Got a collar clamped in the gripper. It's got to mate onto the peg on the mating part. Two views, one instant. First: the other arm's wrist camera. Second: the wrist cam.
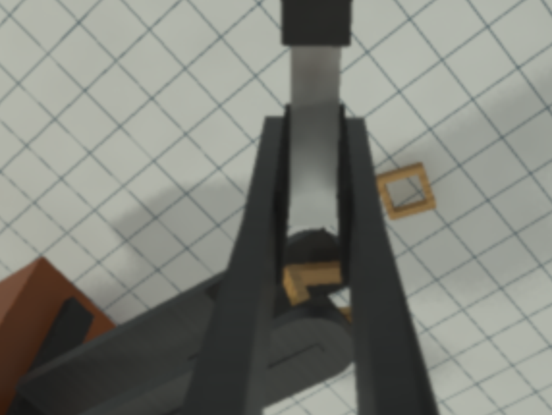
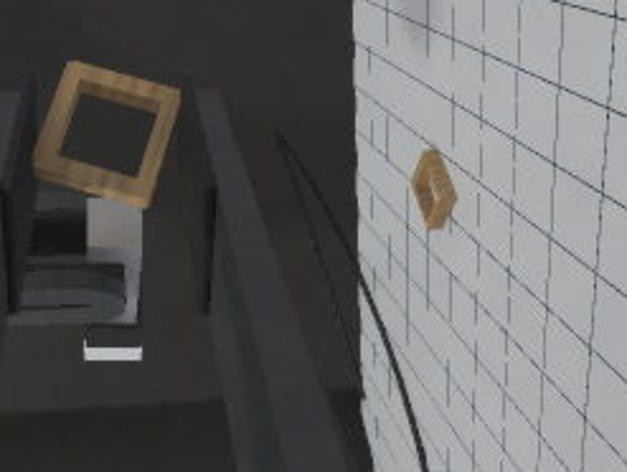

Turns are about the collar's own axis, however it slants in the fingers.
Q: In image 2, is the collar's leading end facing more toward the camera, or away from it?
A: away
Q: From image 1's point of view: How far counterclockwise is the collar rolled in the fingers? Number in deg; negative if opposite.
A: 18
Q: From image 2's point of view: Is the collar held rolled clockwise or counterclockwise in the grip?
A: clockwise
